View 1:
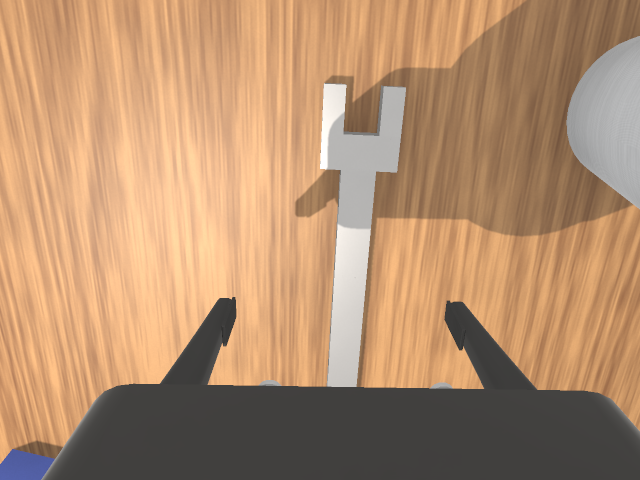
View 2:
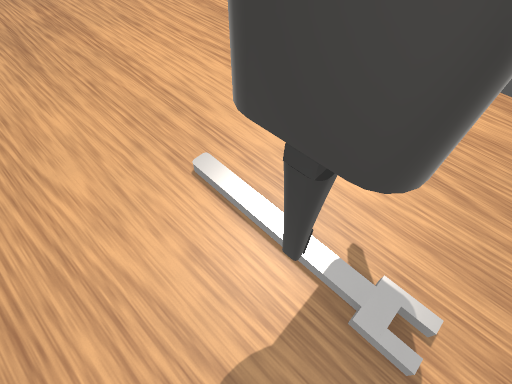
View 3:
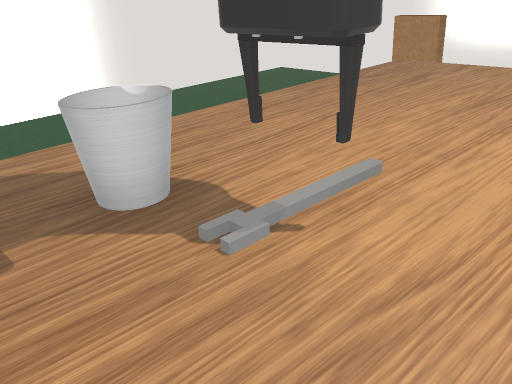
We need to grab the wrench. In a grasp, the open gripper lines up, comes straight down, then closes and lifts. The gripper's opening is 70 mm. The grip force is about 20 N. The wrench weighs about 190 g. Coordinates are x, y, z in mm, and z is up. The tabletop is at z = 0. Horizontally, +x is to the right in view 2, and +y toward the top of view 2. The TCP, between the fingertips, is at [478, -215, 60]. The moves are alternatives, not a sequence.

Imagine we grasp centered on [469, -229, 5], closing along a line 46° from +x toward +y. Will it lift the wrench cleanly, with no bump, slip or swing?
Yes.

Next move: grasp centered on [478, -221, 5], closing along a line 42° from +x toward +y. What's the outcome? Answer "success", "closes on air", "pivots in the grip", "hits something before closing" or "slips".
success

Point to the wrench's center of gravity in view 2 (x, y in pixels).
[300, 244]

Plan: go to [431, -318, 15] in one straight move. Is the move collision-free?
No.

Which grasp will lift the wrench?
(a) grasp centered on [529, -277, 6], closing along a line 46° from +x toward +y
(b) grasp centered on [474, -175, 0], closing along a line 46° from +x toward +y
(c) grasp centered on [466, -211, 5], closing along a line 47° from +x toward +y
(c)

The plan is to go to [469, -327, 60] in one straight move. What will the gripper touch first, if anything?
The cup

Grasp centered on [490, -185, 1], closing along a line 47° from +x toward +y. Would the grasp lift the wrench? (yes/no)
no

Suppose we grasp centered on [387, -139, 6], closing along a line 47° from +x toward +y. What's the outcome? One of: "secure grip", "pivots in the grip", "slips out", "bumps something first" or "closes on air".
closes on air

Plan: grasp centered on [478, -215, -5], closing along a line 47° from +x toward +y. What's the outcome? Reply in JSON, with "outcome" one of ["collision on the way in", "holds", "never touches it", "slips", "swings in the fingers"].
{"outcome": "collision on the way in"}
